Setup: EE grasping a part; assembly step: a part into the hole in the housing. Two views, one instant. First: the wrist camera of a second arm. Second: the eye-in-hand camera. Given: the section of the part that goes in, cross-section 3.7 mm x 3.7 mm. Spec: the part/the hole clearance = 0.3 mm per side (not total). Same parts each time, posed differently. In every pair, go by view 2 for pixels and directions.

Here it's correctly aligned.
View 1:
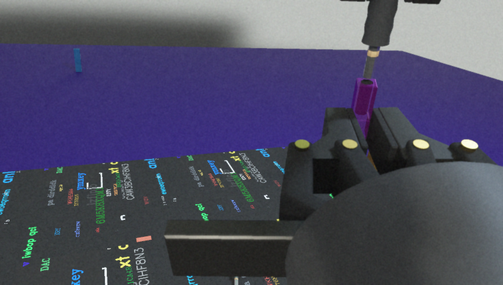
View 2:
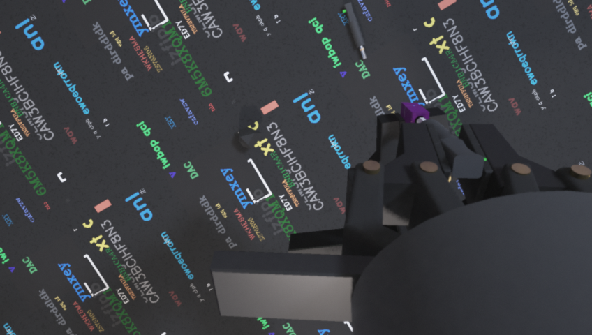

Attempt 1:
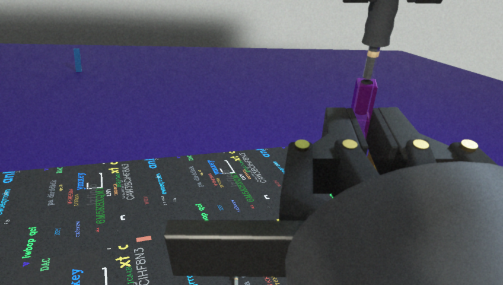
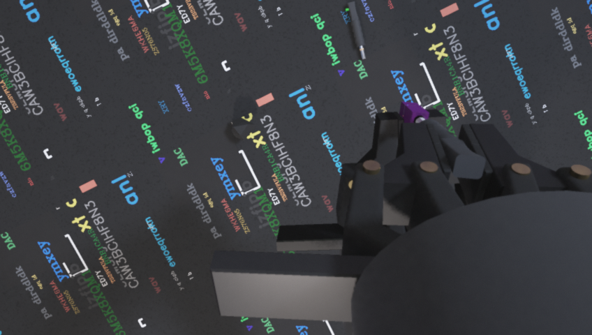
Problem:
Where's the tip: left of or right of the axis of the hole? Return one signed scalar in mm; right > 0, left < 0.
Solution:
0
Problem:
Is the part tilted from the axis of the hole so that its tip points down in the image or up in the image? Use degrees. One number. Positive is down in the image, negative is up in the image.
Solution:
0
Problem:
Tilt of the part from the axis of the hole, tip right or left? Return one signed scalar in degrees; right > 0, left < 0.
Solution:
0
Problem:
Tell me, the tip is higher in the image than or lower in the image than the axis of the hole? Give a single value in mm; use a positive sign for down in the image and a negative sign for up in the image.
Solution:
0
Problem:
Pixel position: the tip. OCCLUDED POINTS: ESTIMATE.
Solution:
[420, 121]
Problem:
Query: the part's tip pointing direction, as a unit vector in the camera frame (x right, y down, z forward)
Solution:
[0.06, -0.32, 0.95]
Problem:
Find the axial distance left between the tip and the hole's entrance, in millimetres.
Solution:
2
